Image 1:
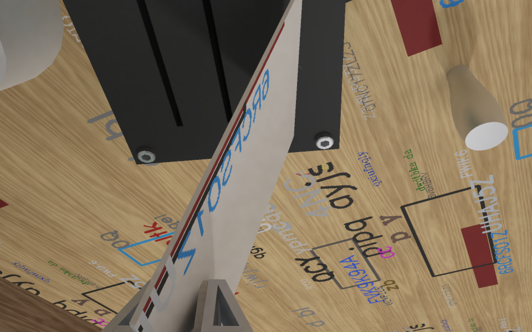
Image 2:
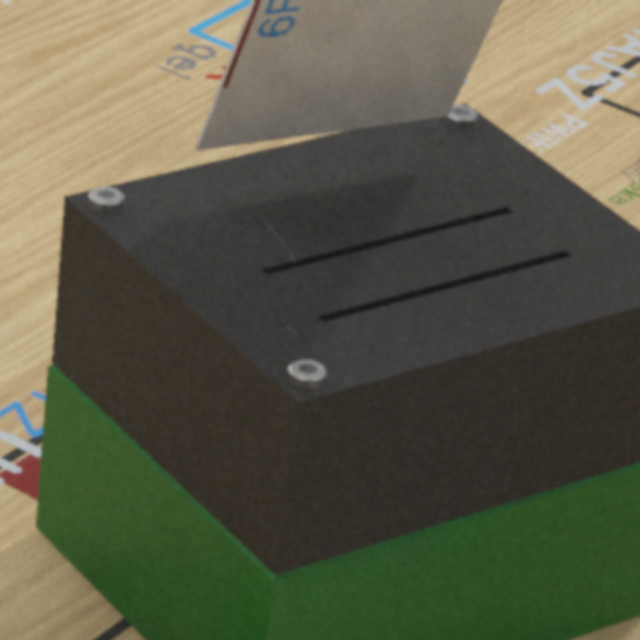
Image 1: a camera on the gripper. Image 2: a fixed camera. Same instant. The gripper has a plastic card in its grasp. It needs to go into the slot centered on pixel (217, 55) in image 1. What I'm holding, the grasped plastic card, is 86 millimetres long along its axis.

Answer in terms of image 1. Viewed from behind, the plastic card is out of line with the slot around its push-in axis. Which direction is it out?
Clockwise
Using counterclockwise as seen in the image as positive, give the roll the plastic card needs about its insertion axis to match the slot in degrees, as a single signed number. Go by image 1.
5.1
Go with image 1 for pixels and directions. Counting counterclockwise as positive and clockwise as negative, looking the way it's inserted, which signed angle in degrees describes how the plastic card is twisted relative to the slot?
-5.1°
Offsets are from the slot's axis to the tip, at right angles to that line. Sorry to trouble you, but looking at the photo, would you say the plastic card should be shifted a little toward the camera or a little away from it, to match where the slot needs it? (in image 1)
away
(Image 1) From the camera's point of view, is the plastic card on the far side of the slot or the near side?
The near side
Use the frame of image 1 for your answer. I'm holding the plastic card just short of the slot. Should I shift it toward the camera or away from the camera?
I should shift it away from the camera.
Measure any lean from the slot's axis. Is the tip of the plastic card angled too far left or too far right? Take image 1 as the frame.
Too far right
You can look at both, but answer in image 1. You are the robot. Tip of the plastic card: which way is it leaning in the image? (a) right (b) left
a
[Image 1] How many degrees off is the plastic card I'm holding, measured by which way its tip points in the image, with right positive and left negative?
18.9°
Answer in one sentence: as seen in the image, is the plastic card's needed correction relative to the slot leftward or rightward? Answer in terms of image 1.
Its needed correction is leftward.
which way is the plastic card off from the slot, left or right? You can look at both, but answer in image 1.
right
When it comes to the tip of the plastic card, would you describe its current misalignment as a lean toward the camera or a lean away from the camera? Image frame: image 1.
Toward
